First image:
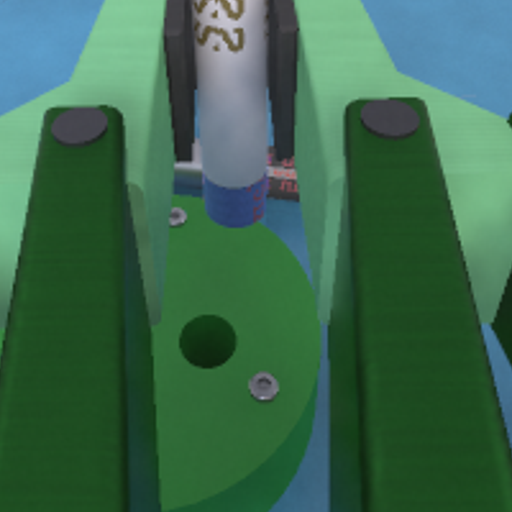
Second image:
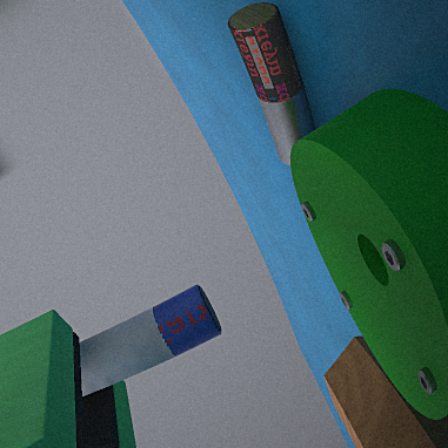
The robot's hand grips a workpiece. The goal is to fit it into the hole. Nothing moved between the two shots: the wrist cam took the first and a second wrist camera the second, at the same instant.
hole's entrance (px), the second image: (372, 260)
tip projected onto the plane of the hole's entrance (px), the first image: (238, 316)
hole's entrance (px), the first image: (207, 340)
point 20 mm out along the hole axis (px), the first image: (202, 273)
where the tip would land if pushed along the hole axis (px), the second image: (354, 223)
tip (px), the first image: (235, 205)
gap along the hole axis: 31.5 mm
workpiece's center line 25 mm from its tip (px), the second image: (95, 363)
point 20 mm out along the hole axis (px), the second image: (283, 315)
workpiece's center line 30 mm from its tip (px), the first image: (231, 59)
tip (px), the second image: (210, 308)
